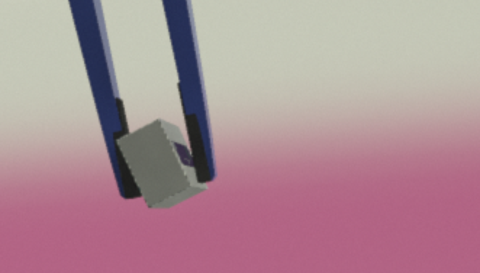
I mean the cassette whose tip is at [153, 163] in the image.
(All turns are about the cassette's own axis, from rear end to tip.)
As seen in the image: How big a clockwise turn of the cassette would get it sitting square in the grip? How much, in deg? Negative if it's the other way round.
14
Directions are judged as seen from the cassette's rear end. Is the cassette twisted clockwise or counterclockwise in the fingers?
clockwise
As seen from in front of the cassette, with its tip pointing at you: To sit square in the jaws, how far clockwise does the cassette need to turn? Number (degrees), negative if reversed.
14
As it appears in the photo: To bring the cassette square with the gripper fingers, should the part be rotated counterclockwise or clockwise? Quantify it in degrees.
clockwise, 14°
